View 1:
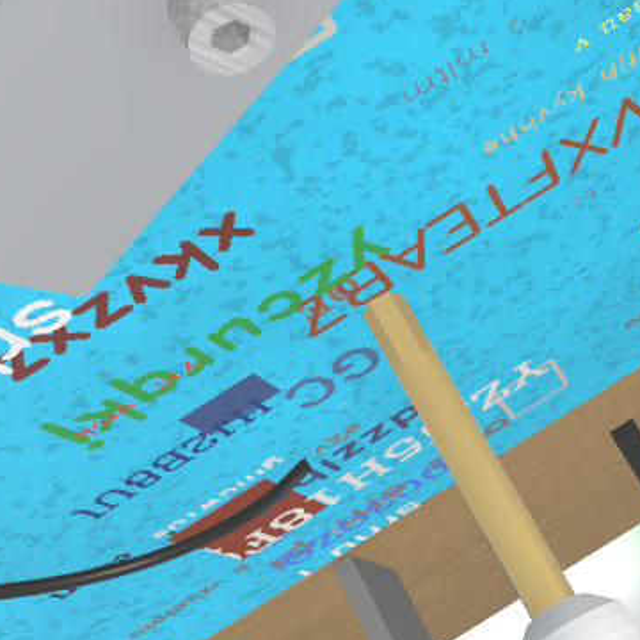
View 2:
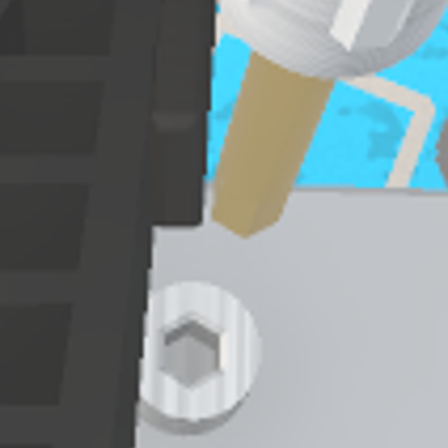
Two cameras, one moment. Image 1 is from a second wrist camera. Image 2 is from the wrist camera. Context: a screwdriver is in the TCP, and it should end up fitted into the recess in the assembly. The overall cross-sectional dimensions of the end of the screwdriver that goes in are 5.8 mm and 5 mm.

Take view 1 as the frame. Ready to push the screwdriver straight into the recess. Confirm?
Yes. It's lined up and straight, so guide it straight in.
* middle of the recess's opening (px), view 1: [232, 40]
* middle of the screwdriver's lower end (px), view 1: [382, 303]
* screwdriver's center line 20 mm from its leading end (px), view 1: [453, 429]
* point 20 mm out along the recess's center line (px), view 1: [290, 141]
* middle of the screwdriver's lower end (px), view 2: [245, 202]
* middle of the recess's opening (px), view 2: [192, 349]
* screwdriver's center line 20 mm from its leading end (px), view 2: [274, 119]
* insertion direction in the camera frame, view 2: [-0.14, 0.43, 0.89]
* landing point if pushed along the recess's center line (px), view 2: [192, 349]
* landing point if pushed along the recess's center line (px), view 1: [232, 40]
